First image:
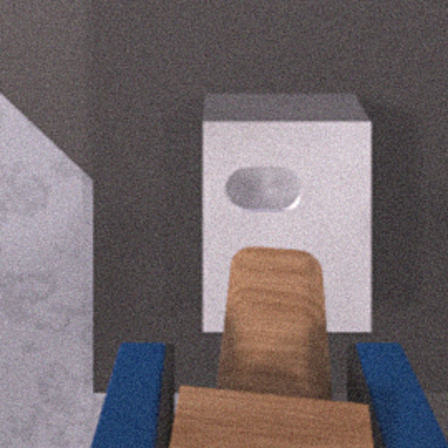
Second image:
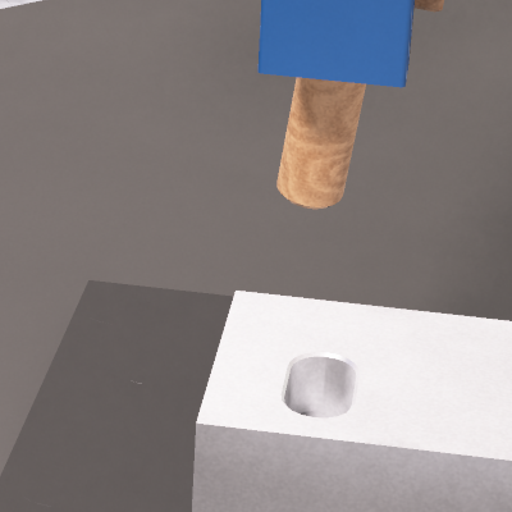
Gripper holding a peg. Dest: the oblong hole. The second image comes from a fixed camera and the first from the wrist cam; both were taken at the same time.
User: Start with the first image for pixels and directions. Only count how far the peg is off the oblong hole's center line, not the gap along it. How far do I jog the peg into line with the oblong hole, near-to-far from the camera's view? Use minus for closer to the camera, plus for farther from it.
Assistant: +4 mm

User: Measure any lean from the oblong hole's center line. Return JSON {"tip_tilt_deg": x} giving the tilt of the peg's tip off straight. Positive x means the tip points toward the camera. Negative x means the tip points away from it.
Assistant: {"tip_tilt_deg": 5.5}

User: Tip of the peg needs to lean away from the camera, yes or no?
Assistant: Yes

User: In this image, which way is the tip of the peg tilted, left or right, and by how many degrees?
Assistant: Right, 7.3 degrees

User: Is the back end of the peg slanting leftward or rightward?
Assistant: It slants leftward.
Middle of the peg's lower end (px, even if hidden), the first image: [276, 266]
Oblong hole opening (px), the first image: [263, 189]
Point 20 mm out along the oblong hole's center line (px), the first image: [269, 231]
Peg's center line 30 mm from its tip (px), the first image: [273, 396]
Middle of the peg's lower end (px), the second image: [312, 179]
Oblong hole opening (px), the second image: [320, 384]
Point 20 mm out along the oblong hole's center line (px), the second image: [328, 284]
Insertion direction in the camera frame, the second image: [-0.05, 0.92, 0.40]
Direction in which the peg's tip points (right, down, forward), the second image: [-0.15, 0.85, 0.51]
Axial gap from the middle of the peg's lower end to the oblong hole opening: 40 mm
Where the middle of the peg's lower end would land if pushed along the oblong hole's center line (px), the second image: [297, 381]
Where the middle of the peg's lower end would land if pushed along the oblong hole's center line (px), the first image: [263, 175]

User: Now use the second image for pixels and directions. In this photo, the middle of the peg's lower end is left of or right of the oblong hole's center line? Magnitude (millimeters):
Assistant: Left, 4 mm

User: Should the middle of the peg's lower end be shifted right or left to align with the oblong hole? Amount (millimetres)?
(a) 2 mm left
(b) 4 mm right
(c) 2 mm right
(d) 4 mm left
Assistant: b
